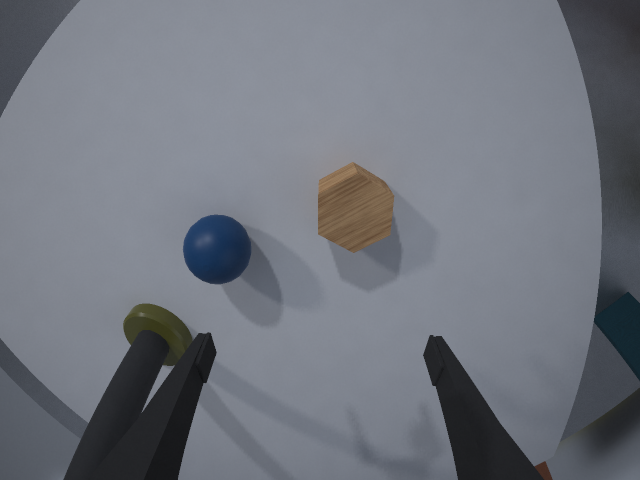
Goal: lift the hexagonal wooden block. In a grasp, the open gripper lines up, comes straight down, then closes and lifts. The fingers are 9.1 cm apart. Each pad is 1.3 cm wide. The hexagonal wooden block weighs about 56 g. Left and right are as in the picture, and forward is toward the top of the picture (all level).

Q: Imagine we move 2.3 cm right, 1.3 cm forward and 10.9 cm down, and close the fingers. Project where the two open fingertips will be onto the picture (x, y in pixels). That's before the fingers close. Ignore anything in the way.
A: (288, 215) and (416, 217)

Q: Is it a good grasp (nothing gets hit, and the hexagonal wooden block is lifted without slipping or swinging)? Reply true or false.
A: false
